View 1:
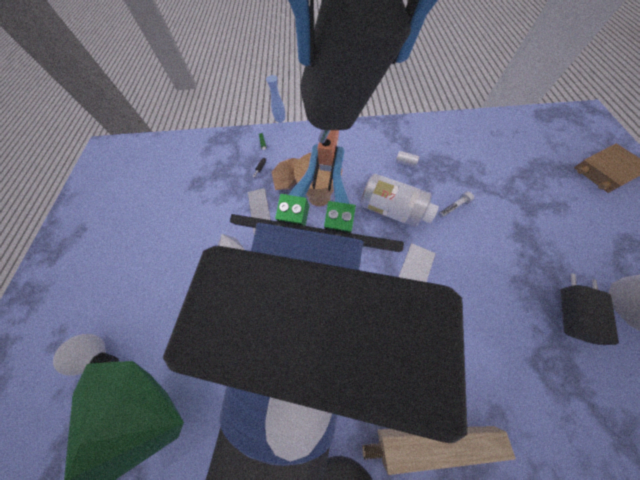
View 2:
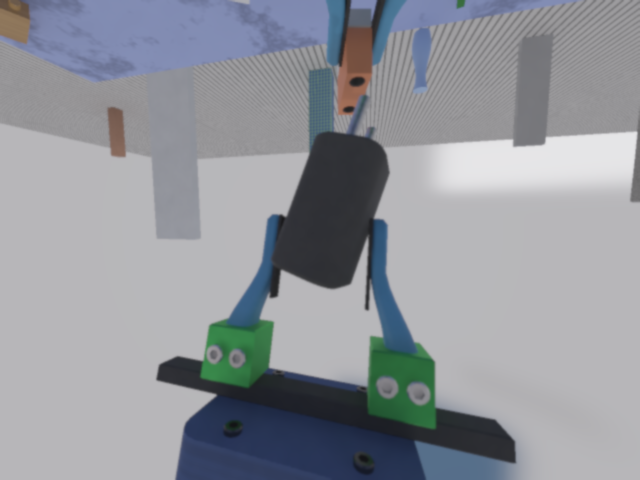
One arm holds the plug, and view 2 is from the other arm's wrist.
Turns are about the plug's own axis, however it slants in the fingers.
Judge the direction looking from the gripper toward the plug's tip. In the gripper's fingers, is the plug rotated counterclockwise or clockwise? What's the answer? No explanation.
counterclockwise
